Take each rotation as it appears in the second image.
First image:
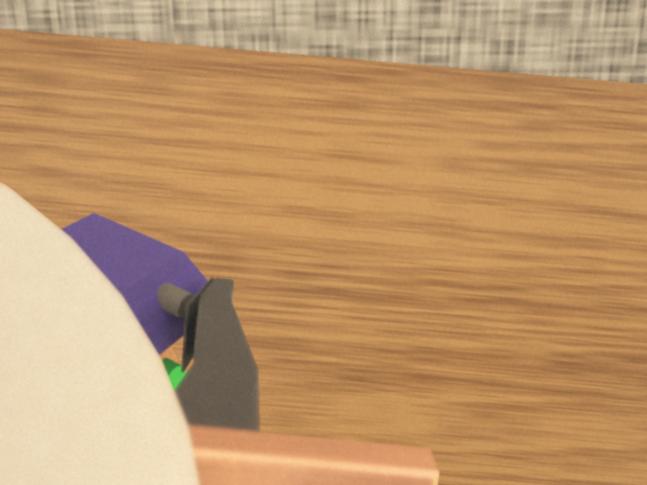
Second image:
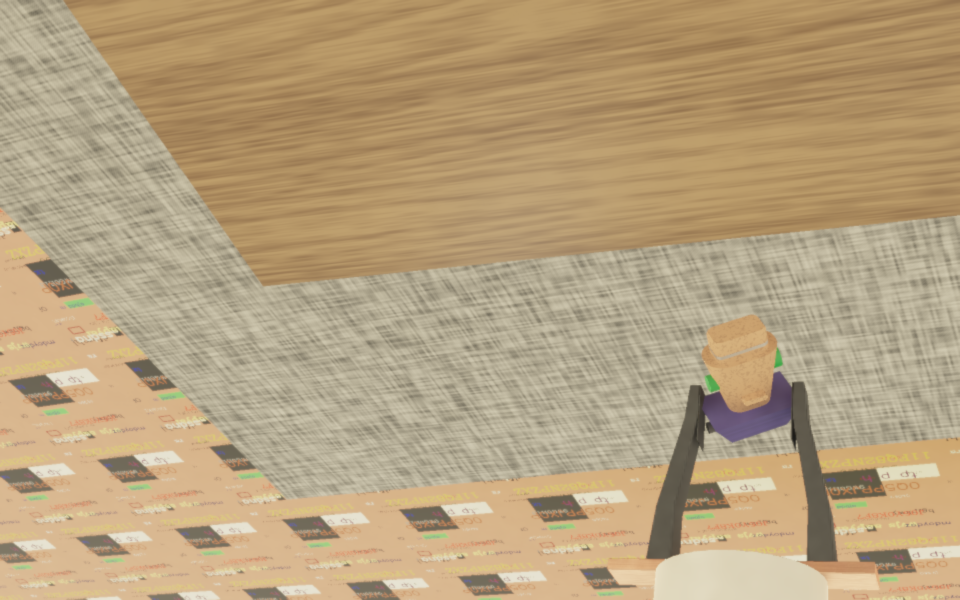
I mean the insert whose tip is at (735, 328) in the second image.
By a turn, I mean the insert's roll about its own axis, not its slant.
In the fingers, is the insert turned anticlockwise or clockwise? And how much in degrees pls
27 deg anticlockwise
